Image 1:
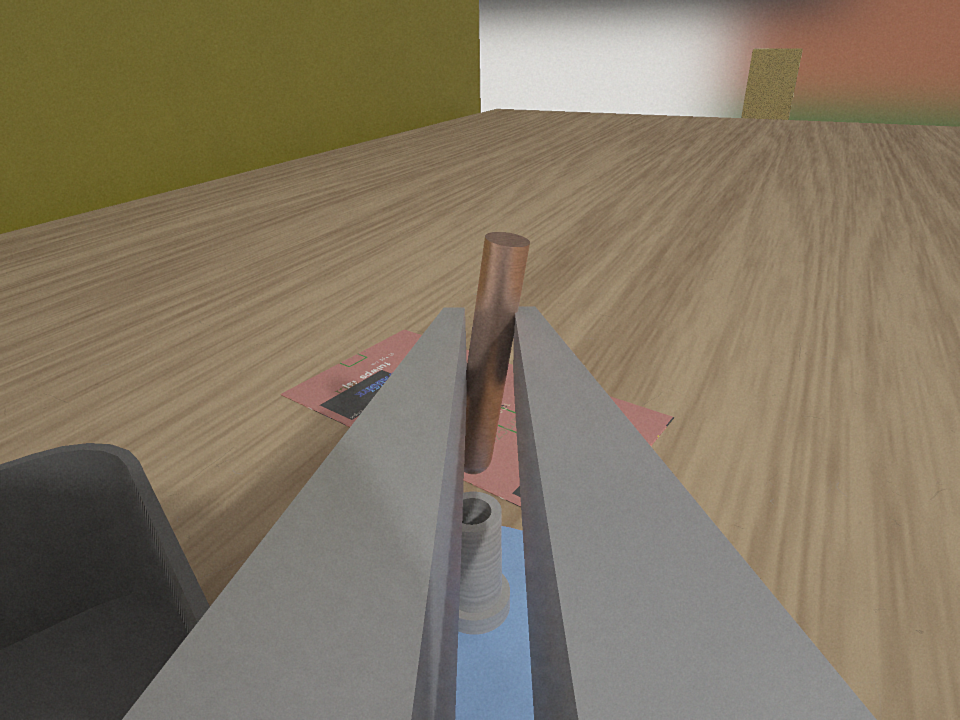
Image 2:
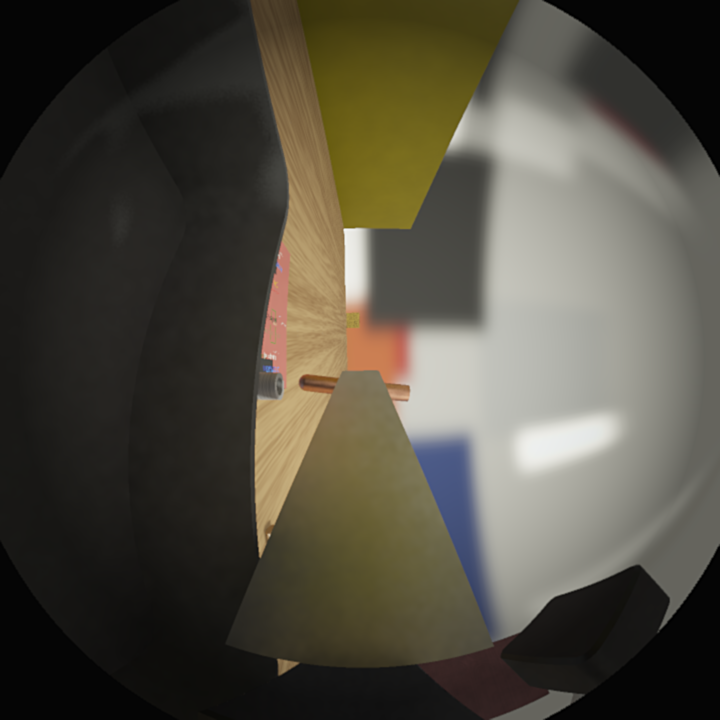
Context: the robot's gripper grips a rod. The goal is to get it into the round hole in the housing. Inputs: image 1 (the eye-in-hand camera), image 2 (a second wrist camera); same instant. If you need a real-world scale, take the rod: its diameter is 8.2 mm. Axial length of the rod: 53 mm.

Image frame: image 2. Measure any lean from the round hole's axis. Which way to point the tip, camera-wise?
Away from the camera.

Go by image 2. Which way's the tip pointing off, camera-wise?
Toward the camera.

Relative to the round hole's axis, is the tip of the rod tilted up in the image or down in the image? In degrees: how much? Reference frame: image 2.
Up, 7 deg

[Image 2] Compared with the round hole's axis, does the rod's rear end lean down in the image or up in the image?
Down

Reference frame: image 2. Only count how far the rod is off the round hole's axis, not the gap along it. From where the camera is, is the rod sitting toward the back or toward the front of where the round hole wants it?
back

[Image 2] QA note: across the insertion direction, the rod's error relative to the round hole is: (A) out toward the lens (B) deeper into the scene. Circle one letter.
B

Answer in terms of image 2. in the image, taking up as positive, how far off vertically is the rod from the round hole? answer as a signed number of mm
+2.2 mm

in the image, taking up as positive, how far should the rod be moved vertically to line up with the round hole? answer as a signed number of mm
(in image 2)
-2.2 mm
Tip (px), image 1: x=471, y=469
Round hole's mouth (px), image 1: x=472, y=511
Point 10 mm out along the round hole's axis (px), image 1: x=470, y=475
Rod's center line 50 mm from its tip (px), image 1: x=505, y=255
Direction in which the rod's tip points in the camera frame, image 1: [-0.13, 0.87, 0.48]
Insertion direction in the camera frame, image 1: [0.02, 0.88, 0.47]
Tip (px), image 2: x=298, y=381
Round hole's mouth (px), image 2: x=279, y=386
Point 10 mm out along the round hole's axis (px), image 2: x=299, y=386
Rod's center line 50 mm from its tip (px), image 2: x=402, y=392
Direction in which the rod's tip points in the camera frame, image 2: [-0.99, -0.11, -0.06]
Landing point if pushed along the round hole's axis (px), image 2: x=281, y=381
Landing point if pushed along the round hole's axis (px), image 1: x=472, y=500
